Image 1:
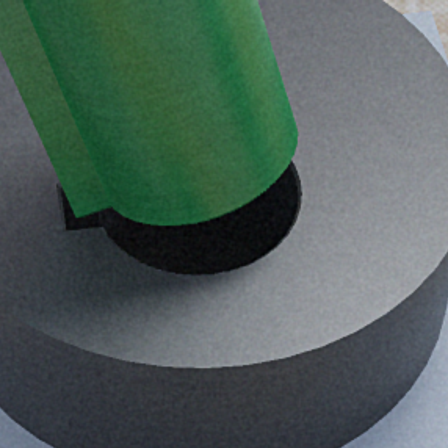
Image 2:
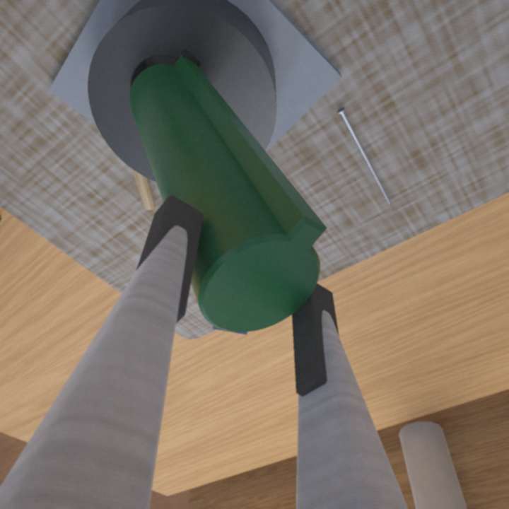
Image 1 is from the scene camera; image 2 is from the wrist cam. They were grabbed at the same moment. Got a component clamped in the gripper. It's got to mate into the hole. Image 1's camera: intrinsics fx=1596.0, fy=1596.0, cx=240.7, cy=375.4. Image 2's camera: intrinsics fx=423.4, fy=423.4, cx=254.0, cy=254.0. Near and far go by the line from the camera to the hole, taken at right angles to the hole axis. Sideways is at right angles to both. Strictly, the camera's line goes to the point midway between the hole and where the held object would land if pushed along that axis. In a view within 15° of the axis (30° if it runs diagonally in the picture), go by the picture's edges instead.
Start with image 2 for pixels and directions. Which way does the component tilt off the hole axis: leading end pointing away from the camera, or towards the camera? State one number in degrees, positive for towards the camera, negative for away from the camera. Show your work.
Leading end at [164, 99]
50 mm back along its center line: [188, 145]
If it were straight, that would be at [140, 152]
The difference has a component of 23.2 px towards the camera
At about 2.27 px/mm, that's 23.2 / 2.27 = 10.2 mm
Its back end leans asin(10.2 / 50) = 12° that way, so its leading end points away from the camera
Answer: -12

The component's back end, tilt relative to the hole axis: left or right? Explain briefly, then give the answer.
Leading end at [164, 99]
50 mm back along its center line: [188, 145]
If it were straight, that would be at [140, 152]
The difference has a component of 40.0 px right
At about 2.74 px/mm, that's 40.0 / 2.74 = 14.6 mm
Its back end leans asin(14.6 / 50) = 17° that way, so its leading end points left
Answer: right

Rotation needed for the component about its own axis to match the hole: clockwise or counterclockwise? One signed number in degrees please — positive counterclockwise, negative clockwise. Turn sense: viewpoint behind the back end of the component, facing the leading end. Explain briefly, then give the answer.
Across its leading end, its midline runs from [146, 130] to [183, 66]
Matched to the hole, that would run from [144, 129] to [185, 67]
So it's rolled about 4° counterclockwise
Answer: -4

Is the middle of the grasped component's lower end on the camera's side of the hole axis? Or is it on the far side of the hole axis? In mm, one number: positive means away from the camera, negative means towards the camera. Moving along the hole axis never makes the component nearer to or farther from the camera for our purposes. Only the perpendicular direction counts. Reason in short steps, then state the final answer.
Image 2: leading end at [164, 99], hole at [166, 92]
Image 1: leading end at [201, 162], hole at [196, 191]
Let g be the gap along the axis, d the offset away from image 2's camera, and s the offset to the right in image 2
s ≈ 0.7 mm
In image 2 it looks 3.3 mm out along the axis: 0.42 g + 0.91 d = 3.3
In image 1 it looks 4.5 mm out along the axis: 0.64 g + 0.27 d + 0.72 s = 4.5
Solving: g = 5.9 mm, d = 0.9 mm
Answer: 0.9
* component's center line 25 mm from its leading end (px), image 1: [151, 29]
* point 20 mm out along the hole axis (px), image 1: [197, 104]
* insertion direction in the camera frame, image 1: [-0.03, 0.55, 0.83]
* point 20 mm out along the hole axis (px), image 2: [158, 109]
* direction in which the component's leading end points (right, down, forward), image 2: [-0.33, -0.61, 0.72]
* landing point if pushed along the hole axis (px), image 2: [166, 94]
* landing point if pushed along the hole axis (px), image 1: [201, 186]
